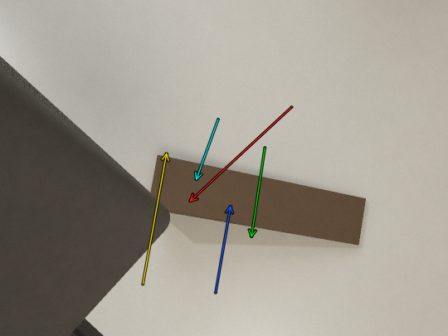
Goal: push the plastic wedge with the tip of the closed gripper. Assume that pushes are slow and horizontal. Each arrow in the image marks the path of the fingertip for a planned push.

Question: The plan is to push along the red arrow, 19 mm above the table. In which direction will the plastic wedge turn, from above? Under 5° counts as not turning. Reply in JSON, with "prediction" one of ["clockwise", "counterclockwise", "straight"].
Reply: {"prediction": "counterclockwise"}
